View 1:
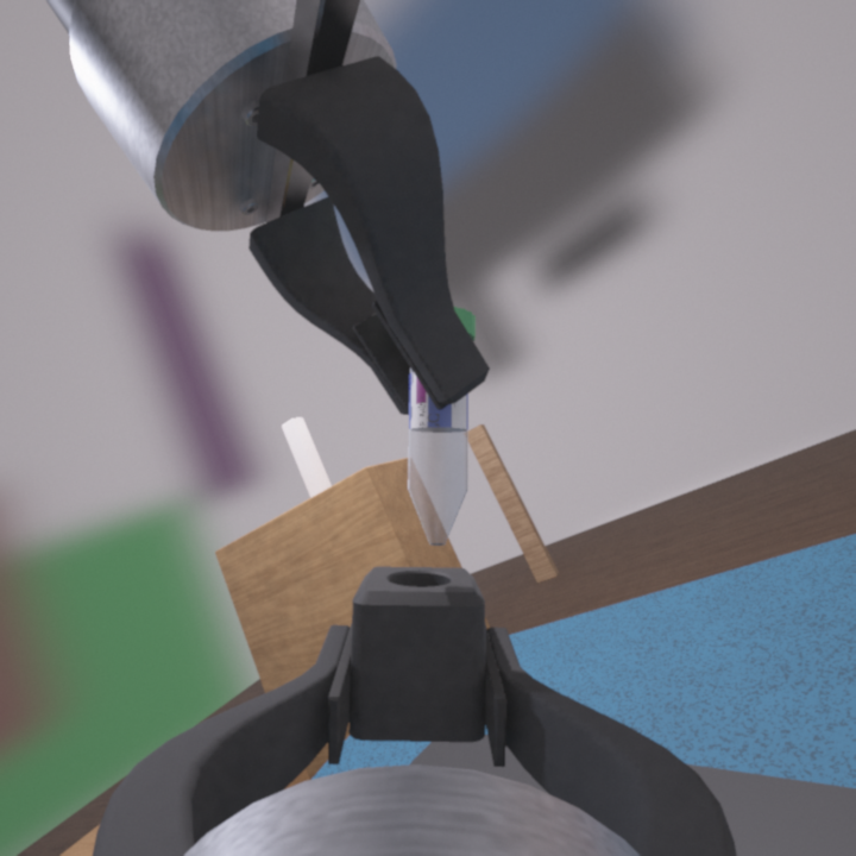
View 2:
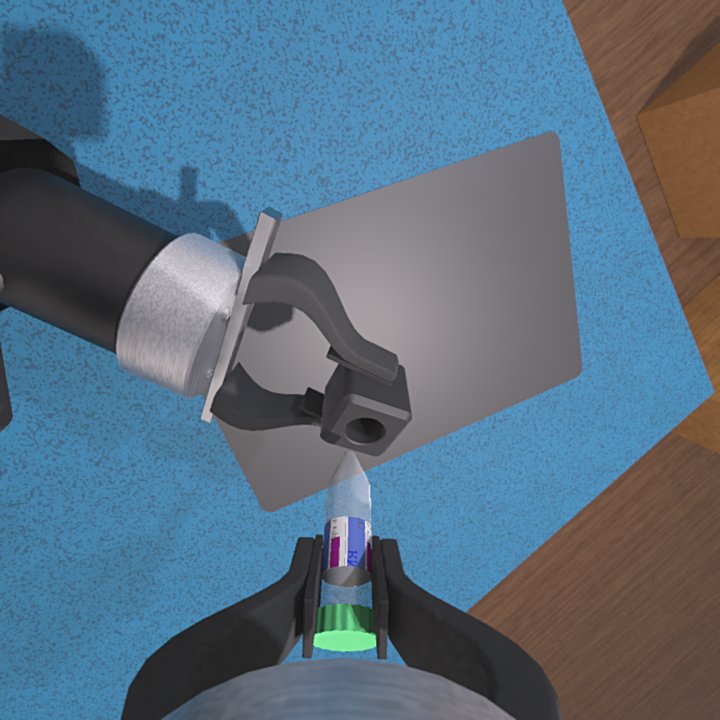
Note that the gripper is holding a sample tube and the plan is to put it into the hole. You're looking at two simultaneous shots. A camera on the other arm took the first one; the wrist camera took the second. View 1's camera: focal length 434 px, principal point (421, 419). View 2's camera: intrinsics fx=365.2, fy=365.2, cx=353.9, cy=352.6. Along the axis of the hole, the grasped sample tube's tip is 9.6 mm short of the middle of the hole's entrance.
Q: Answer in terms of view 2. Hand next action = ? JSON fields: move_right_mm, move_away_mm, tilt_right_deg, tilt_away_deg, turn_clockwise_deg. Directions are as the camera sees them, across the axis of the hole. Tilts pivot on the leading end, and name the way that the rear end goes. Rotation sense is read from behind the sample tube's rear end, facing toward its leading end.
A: {"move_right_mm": 6.1, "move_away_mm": -1.9, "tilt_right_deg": 0, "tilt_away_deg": 0, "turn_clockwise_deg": 0}
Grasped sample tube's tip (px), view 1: (437, 544)
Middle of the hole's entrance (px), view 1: (419, 578)
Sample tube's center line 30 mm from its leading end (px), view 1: (438, 427)
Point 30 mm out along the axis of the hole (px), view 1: (421, 464)
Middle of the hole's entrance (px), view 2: (364, 431)
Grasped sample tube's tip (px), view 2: (349, 454)
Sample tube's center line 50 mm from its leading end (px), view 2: (346, 599)
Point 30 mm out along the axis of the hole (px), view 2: (365, 500)
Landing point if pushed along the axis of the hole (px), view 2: (349, 434)
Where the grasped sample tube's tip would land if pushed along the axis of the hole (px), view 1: (436, 583)
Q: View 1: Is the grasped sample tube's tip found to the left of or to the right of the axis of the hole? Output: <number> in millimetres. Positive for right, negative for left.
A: 4
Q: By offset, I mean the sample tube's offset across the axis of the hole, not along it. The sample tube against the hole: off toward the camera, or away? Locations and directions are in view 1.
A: toward the camera
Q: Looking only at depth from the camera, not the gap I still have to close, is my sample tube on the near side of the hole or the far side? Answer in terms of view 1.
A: It's on the near side.
